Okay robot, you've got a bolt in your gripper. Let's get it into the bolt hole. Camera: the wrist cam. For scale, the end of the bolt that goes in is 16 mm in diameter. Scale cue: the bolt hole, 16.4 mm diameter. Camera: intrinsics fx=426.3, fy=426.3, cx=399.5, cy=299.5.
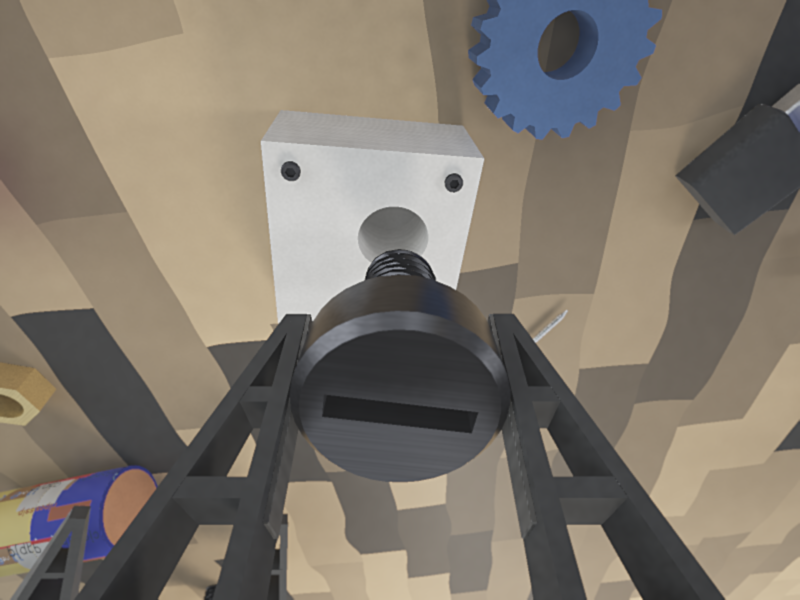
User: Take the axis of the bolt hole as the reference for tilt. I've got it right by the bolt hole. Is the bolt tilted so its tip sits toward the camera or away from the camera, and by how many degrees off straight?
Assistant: Tip away from the camera, 9°
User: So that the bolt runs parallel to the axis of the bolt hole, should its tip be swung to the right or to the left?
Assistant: Left
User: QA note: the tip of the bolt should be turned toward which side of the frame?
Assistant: Left
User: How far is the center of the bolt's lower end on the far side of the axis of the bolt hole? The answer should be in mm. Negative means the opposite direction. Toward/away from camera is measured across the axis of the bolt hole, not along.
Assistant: 5.4
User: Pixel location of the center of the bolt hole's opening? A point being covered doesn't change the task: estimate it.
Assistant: (393, 239)
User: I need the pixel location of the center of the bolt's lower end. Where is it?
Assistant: (400, 281)
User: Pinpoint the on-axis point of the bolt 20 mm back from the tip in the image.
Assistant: (400, 329)
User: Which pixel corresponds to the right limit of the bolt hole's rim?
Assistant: (428, 235)
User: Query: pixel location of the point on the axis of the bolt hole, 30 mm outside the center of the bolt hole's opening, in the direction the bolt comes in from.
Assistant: (401, 323)
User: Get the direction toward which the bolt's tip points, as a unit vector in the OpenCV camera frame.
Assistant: [0.00, -0.47, 0.88]
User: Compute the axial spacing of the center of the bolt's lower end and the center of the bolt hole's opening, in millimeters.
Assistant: 9.3
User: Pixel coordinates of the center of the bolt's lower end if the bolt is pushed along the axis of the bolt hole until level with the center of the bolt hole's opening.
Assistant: (397, 258)
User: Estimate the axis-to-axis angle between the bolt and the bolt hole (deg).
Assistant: 10
